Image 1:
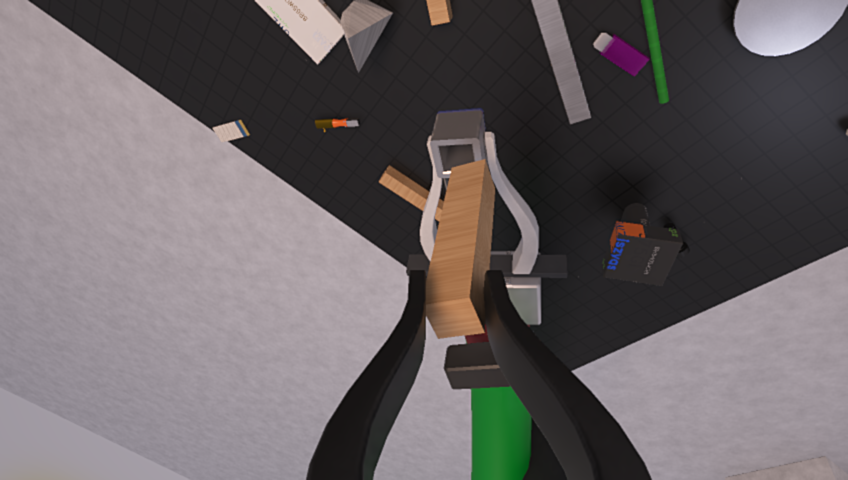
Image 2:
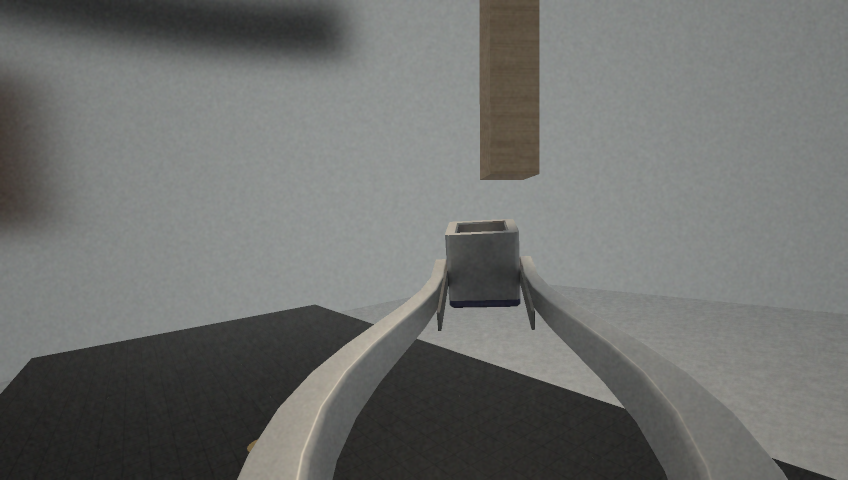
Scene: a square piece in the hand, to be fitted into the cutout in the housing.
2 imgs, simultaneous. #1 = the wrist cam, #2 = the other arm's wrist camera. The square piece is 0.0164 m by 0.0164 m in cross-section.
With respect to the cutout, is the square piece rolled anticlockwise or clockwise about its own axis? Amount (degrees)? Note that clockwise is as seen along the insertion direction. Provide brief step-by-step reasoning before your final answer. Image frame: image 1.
Across its tip, its midline runs from x=457, y=182 to x=490, y=174
Matched to the cutout, that would run from x=456, y=179 to x=490, y=177
So it's rolled about 12° anticlockwise
Answer: Anticlockwise, 12 degrees

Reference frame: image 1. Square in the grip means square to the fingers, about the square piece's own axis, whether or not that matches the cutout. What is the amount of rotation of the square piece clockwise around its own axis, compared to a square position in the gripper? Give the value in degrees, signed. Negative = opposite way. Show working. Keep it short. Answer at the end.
Across its tip, its midline runs from x=457, y=182 to x=490, y=174
Square in the fingers, that would run from x=456, y=176 to x=490, y=179
So it's rolled about 21° anticlockwise
Answer: -21

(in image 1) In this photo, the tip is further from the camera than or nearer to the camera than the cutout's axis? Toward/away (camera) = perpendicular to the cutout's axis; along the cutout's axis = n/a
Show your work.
Image 1: tip at x=473, y=178, cutout at x=457, y=159
Image 2: tip at x=508, y=177, cutout at x=481, y=226
Let g be the gap along the axis, d the offset away from image 1's camera, and s the offset to the right in image 1
s ≈ 9.4 mm
In image 1 it looks 7.5 mm out along the axis: 0.64 g + 0.77 d - 0.02 s = 7.5
In image 2 it looks 16.8 mm out along the axis: 0.98 g - 0.19 d - 0.05 s = 16.8
Solving: g = 16.8 mm, d = -4.0 mm
Answer: Nearer

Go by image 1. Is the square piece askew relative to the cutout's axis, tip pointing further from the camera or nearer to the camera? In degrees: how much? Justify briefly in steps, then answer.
Tip at x=473, y=178
50 mm back along its center line: x=464, y=242
If it were straight, that would be at x=462, y=260
The difference has a component of 15.7 px nearer to the camera
At about 1.58 px/mm, that's 15.7 / 1.58 = 9.9 mm
Its rear end leans asin(9.9 / 50) = 11° that way, so its tip points further from the camera
Answer: Further, 11 degrees
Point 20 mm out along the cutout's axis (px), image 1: x=452, y=185
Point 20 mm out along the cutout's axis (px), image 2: x=478, y=170
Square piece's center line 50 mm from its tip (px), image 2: x=507, y=32
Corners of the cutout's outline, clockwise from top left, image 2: x=458, y=223, x=503, y=220, x=506, y=230, x=456, y=232
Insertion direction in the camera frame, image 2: [0.07, 0.97, 0.22]
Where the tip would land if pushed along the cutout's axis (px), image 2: x=509, y=224
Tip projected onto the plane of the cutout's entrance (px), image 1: x=476, y=155

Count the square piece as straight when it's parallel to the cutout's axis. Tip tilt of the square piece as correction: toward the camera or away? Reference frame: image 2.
As correction, the tip should be tilted 11° away from the camera.

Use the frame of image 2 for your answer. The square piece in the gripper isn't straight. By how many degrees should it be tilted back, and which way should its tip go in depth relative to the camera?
11°, tip away from the camera

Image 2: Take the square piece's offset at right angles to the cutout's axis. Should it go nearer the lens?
Yes

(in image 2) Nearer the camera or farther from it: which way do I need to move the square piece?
Nearer the camera.

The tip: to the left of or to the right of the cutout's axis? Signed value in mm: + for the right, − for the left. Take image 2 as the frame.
+10.0

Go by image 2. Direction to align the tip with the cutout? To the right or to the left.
Left
